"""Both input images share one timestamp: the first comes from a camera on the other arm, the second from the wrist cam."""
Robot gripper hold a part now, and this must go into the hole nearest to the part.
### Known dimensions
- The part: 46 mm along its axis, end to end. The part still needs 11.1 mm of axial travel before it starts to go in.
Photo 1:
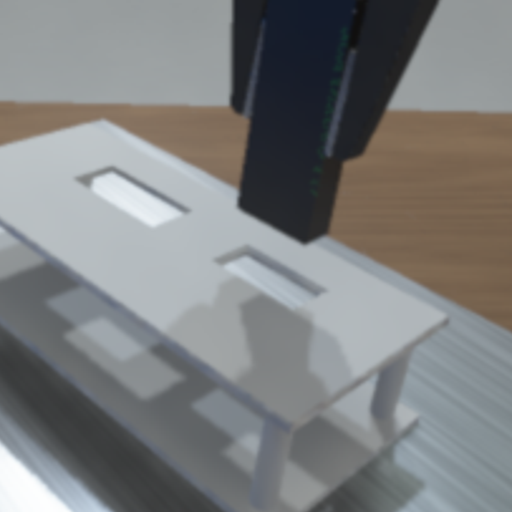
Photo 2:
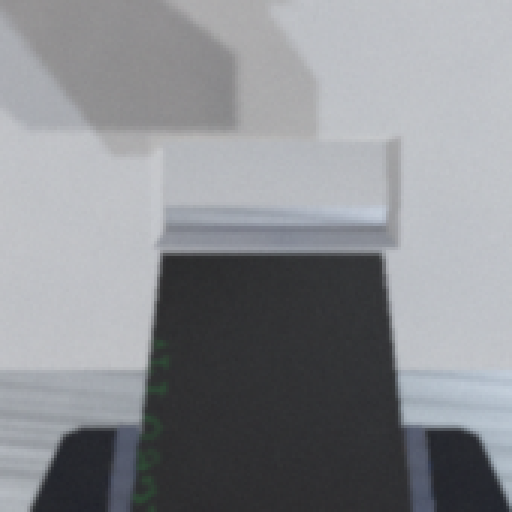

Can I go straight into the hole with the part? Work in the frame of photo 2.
Yes. It's lined up and straight, so guide it straight in.
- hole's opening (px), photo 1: (269, 275)
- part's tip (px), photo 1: (280, 225)
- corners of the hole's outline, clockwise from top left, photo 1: (218, 260), (247, 247), (322, 290), (293, 305)
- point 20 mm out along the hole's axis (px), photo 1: (286, 182)
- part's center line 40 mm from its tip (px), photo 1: (319, 14)
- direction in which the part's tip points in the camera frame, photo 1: [-0.10, 0.87, 0.48]
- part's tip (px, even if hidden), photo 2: (272, 281)
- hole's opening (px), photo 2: (275, 192)
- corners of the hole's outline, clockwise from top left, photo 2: (160, 145), (389, 145), (387, 238), (162, 238)
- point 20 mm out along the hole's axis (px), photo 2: (275, 358)
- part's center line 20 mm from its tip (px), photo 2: (271, 482)
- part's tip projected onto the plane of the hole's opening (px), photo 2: (271, 195)
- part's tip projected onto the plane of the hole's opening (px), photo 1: (271, 275)
